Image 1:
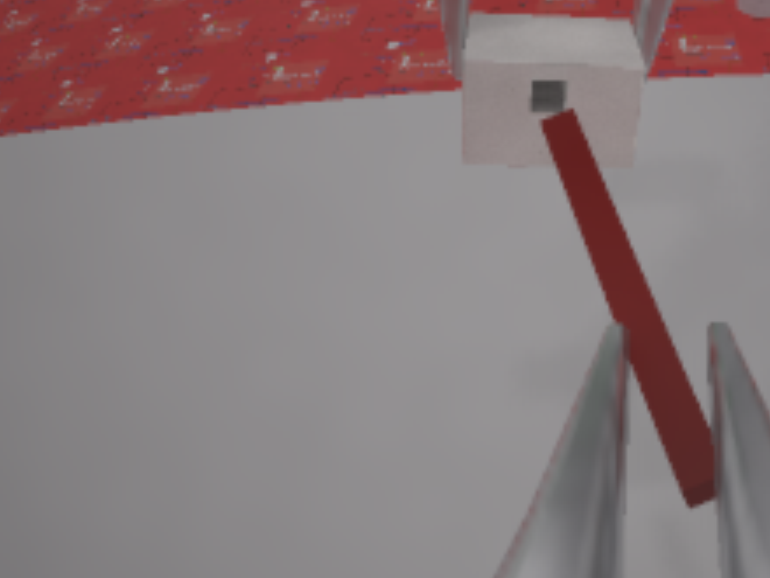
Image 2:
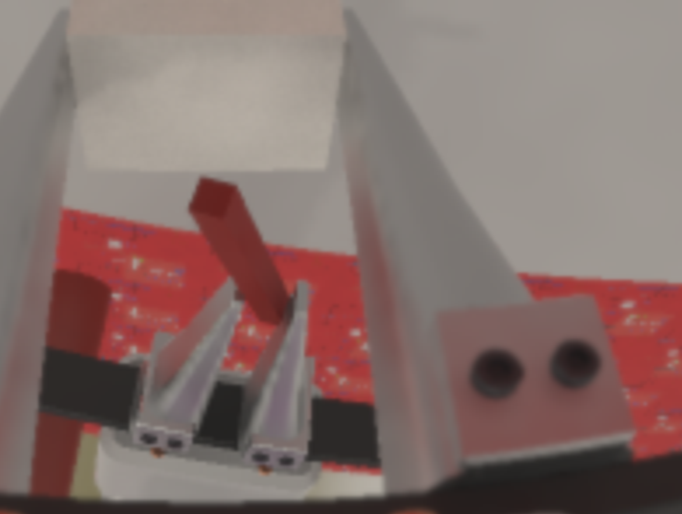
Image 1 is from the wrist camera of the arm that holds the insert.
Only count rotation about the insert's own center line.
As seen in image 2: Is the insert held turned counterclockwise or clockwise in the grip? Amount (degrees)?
clockwise, 10°
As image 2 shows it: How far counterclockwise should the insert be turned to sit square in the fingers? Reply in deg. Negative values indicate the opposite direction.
+10
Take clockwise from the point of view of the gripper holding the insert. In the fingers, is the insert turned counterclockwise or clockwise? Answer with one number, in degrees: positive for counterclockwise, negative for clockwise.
+10
